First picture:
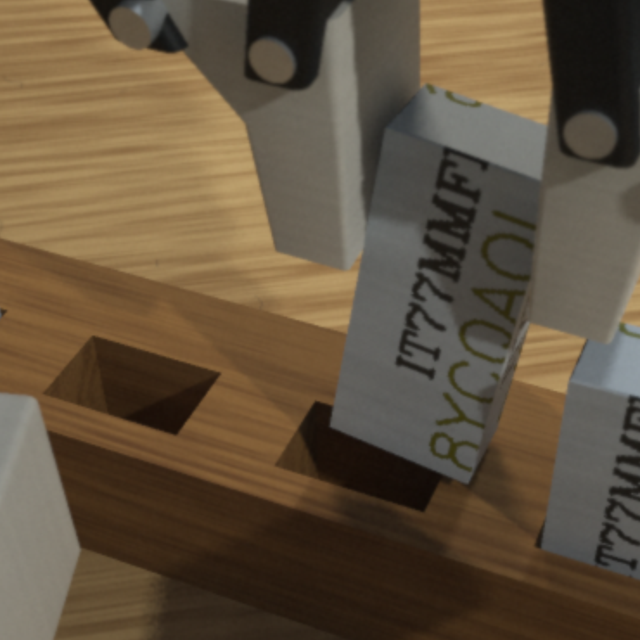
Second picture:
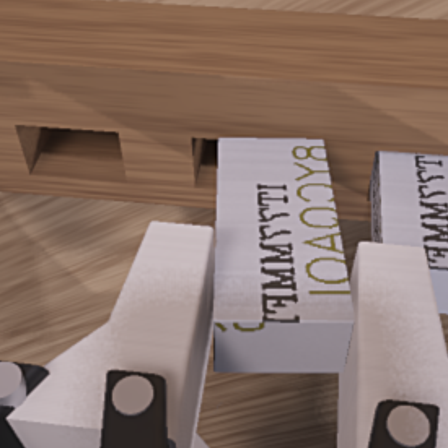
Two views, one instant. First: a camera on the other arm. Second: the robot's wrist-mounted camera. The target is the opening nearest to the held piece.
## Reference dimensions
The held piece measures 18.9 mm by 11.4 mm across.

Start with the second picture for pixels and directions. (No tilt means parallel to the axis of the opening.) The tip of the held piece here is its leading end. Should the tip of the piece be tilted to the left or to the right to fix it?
The tip should be tilted to the right.
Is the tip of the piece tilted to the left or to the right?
The tip is tilted to the left.
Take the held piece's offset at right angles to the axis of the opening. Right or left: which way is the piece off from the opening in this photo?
It's off to the right.
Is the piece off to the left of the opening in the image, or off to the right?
It's off to the right.
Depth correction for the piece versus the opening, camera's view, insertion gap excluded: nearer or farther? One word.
farther
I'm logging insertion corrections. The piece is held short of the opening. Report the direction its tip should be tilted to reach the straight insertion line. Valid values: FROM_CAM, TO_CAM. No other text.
TO_CAM
